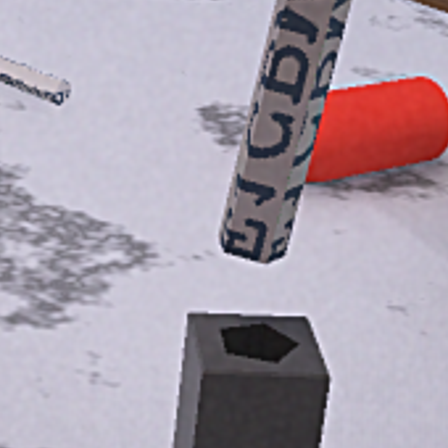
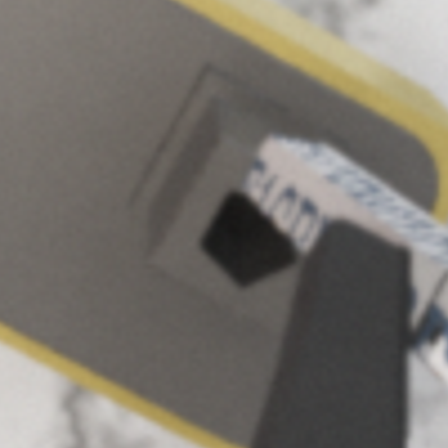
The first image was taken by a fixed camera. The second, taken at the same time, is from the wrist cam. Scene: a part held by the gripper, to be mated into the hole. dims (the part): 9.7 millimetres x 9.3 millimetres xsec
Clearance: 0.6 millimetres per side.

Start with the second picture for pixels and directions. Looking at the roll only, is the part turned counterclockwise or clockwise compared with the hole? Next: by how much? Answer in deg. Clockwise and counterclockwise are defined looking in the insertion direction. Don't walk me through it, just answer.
0 deg
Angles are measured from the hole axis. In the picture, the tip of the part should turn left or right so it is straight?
right
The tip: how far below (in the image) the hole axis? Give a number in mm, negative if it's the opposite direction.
-8
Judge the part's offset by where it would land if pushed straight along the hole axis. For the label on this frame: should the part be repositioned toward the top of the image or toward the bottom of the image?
Bottom
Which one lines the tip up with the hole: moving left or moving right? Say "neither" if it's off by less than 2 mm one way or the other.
left
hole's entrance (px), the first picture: (257, 342)
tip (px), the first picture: (249, 249)
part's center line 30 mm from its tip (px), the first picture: (302, 42)
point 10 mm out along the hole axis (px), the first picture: (266, 276)
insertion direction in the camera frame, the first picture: [-0.08, 0.92, 0.39]
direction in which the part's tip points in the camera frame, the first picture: [-0.21, 0.93, 0.31]
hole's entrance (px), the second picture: (251, 238)
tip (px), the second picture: (289, 179)
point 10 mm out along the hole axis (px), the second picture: (255, 257)
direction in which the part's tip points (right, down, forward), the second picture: [-0.28, -0.21, 0.94]
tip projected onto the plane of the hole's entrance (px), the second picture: (284, 163)
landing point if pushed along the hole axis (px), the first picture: (241, 311)
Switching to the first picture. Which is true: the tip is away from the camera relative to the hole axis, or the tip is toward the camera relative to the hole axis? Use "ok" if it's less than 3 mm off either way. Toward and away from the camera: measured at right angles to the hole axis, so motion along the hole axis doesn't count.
away
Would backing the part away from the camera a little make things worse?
Yes
